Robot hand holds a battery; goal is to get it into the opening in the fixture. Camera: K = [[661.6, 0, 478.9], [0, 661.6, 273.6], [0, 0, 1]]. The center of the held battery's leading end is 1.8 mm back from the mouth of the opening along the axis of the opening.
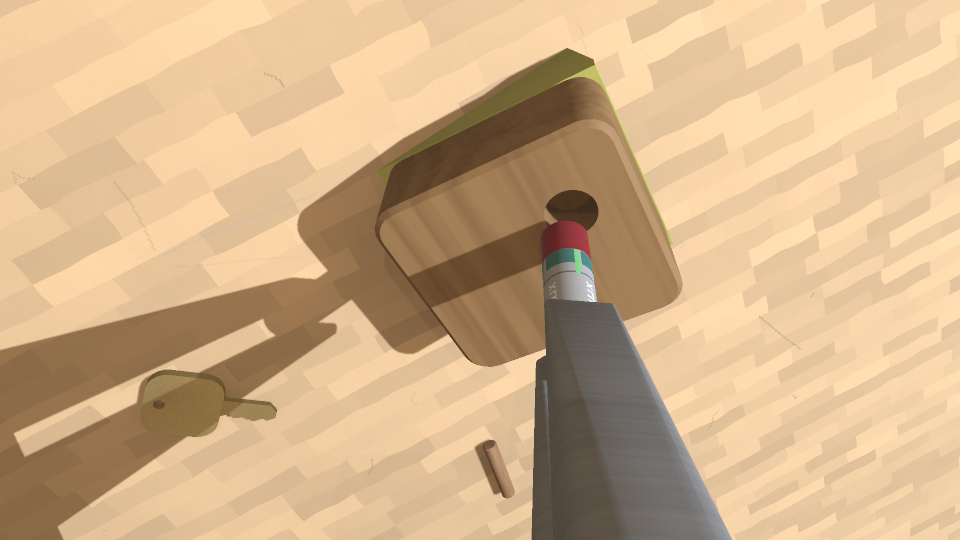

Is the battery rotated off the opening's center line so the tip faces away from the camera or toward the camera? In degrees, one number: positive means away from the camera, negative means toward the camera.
-7.1

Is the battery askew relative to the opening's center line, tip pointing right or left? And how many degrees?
1.0° right

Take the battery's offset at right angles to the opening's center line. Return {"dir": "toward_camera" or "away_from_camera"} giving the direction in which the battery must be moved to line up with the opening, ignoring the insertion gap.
{"dir": "toward_camera"}

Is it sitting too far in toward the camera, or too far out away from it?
Too far out away from it
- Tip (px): (564,238)
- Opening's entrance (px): (571,213)
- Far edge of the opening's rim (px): (574,235)
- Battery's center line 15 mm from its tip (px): (567,272)
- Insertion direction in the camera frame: [0.03, -0.61, 0.79]
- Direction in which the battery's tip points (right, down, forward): [0.03, -0.70, 0.71]
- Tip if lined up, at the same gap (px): (571,216)
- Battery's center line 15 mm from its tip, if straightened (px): (567,267)
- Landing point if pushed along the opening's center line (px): (563,234)
